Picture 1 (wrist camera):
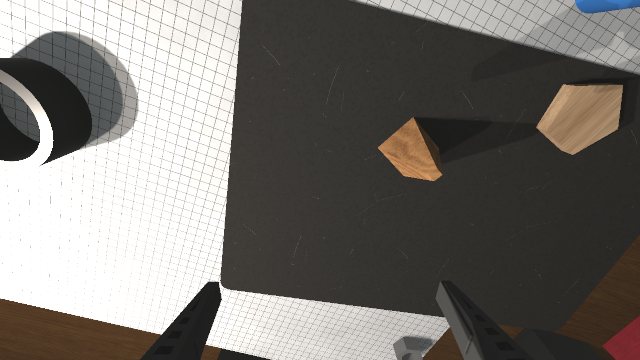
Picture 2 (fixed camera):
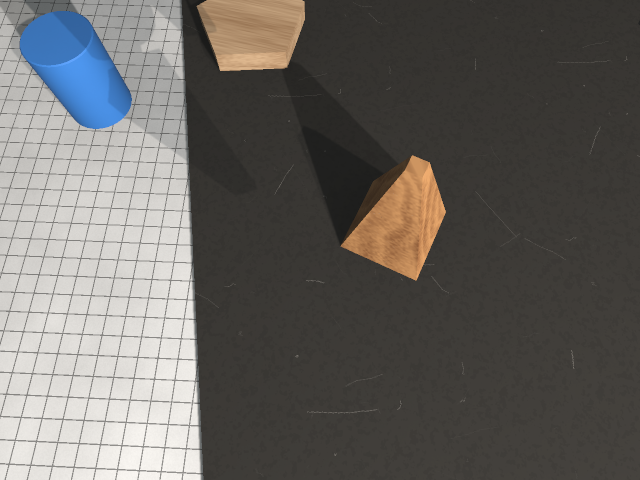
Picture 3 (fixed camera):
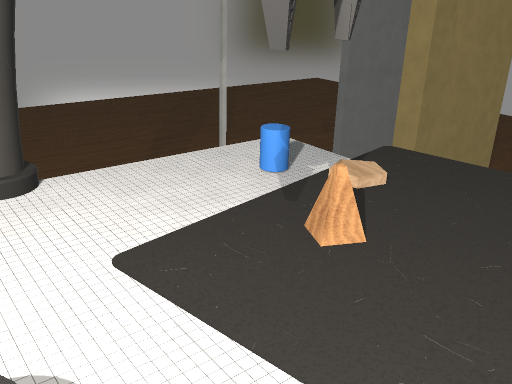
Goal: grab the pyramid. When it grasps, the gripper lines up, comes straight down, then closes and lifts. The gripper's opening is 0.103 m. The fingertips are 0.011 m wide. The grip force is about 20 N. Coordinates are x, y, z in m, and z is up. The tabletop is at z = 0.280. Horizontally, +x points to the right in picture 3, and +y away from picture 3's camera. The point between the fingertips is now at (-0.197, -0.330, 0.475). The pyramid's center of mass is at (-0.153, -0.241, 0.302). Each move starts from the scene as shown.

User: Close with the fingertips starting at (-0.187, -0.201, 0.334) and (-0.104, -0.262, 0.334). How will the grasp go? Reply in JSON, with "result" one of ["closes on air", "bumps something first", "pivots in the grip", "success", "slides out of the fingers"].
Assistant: {"result": "slides out of the fingers"}

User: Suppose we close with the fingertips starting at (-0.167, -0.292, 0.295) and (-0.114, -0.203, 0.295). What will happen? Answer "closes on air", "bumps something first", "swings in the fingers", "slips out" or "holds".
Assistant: slips out

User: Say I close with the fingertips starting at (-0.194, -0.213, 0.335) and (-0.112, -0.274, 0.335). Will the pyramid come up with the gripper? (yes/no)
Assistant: yes
